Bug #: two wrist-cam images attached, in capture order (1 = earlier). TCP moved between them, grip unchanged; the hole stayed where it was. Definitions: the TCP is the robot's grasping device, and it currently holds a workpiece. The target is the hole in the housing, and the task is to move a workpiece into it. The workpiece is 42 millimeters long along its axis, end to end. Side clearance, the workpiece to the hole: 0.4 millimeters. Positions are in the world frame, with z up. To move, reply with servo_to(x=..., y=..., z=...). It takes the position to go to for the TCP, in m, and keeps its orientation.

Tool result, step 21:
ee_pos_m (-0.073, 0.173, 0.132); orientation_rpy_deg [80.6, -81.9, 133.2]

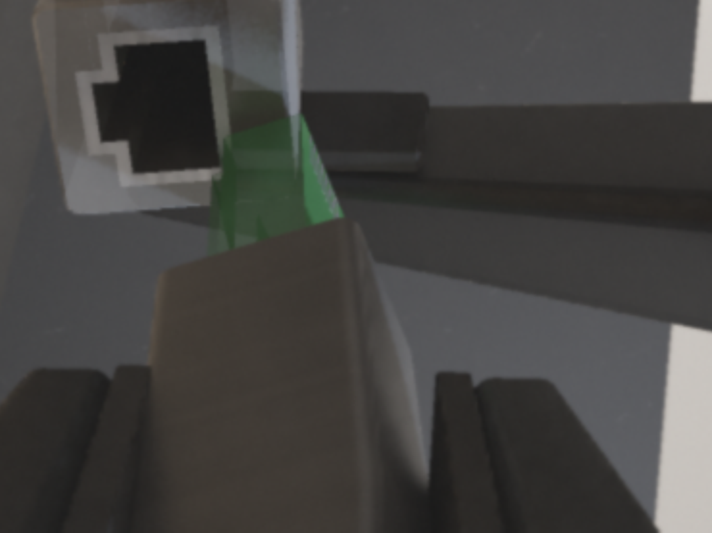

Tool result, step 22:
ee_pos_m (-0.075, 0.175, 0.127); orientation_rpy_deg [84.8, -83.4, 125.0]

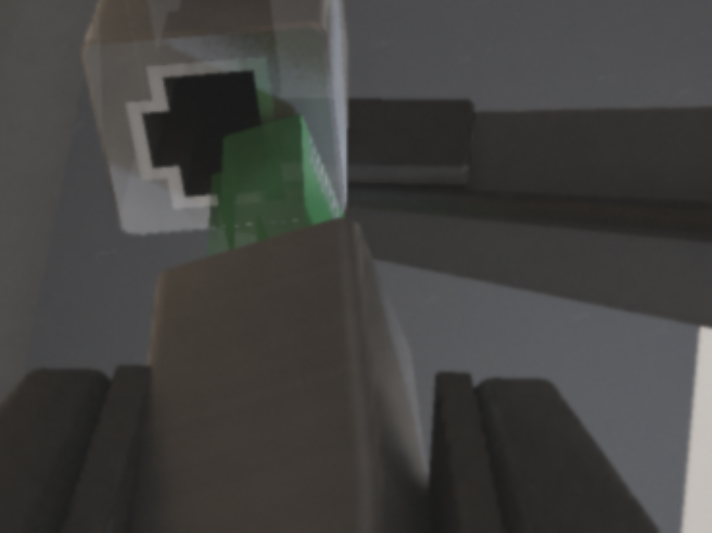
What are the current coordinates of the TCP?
(-0.075, 0.175, 0.127)
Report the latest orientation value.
[84.8, -83.4, 125.0]
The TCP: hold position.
servo_to(x=-0.075, y=0.175, z=0.127)
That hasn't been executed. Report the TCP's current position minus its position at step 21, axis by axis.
(-0.002, 0.002, -0.005)
